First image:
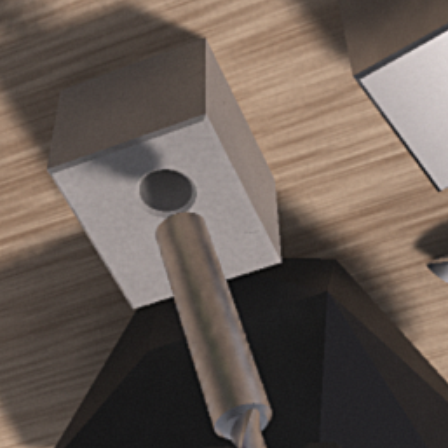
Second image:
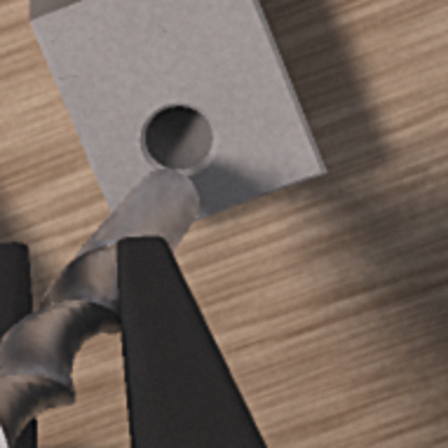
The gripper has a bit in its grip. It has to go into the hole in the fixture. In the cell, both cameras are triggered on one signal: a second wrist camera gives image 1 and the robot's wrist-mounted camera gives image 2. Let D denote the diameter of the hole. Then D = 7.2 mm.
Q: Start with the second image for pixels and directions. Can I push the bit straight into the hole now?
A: Not yet. Swing the bit's back end 12 degrees right and 13 degrees away from the camera, pivoting on its leading end. Shift the bit 2.6 mm right and 1.9 mm towards the camera. Then guide it straight in.
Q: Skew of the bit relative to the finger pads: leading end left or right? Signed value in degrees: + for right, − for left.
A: 14
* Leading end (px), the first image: (179, 226)
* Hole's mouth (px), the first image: (165, 193)
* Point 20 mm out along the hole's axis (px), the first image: (161, 294)
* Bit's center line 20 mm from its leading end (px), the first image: (221, 353)
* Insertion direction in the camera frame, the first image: [0.01, -0.57, 0.82]
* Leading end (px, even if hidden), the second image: (167, 200)
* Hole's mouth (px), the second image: (179, 140)
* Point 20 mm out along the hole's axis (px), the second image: (198, 218)
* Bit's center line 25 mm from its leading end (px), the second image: (117, 265)
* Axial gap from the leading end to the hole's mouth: 10.1 mm
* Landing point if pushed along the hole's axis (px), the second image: (159, 161)
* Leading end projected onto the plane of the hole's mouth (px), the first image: (180, 178)
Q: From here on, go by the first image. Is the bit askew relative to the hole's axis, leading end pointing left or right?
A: Left
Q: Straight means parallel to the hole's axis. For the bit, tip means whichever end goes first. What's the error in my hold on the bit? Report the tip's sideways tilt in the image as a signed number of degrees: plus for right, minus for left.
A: -15°
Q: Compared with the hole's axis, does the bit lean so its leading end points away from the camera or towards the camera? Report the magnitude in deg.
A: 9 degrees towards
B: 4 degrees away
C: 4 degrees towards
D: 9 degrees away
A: A
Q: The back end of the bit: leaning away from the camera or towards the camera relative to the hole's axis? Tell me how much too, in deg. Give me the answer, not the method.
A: 9 degrees away
